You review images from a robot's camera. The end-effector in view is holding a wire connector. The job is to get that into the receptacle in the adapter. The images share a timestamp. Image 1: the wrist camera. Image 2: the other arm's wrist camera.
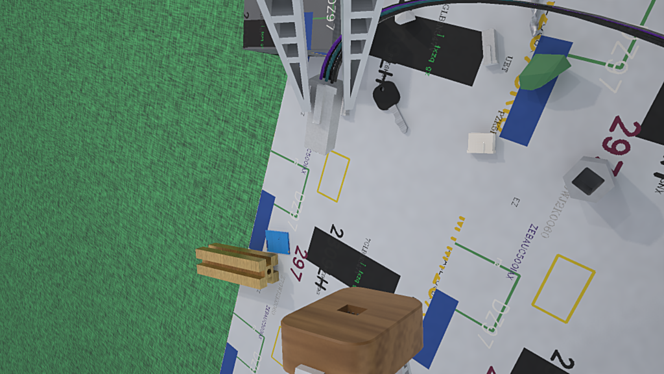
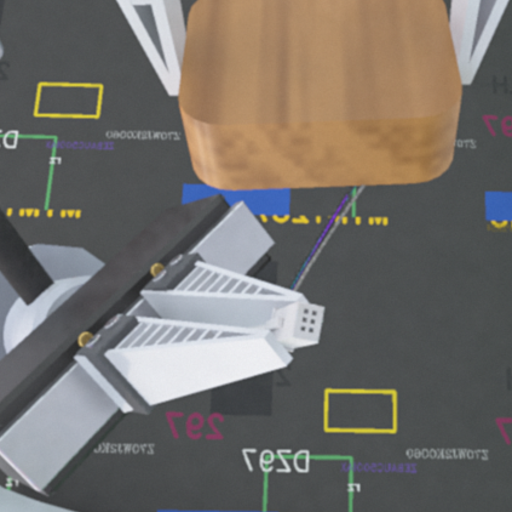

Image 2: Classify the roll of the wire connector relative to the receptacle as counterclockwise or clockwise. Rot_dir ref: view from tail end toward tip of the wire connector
counterclockwise
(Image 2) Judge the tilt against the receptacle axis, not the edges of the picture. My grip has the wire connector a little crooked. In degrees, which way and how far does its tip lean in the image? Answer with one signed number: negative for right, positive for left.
-17°
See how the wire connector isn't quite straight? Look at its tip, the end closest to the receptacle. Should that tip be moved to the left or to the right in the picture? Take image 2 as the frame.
Left
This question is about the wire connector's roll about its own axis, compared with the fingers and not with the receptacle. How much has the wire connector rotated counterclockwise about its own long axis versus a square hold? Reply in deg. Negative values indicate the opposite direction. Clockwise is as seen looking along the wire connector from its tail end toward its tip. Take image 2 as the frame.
-32
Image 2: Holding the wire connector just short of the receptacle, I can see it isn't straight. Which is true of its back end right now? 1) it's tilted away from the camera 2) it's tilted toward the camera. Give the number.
1
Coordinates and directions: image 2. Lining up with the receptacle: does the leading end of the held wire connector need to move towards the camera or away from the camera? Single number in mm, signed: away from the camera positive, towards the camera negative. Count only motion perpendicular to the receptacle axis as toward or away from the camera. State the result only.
8.0
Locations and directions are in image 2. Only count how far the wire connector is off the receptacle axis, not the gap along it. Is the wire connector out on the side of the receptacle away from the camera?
No
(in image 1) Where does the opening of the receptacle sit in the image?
(352,309)
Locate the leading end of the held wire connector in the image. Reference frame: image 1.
(319,148)
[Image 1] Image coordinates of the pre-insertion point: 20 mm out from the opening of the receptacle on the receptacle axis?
(350,253)
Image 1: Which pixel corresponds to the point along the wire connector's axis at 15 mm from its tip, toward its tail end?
(324,108)
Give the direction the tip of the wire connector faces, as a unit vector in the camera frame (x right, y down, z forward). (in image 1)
[-0.14, 0.81, 0.57]
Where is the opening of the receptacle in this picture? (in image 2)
(321,118)
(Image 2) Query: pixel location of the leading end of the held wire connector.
(308,321)
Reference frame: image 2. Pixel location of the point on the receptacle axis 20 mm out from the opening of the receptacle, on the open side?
(324,190)
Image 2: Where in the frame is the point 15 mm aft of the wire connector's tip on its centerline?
(291,327)
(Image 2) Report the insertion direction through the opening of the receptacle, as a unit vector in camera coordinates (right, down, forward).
[-0.01, -0.65, -0.76]
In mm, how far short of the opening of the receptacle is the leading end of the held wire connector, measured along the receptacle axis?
57.1 mm
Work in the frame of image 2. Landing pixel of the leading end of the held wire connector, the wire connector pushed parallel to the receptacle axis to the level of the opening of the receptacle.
(295,151)
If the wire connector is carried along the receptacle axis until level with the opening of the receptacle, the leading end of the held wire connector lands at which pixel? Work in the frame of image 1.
(325,309)
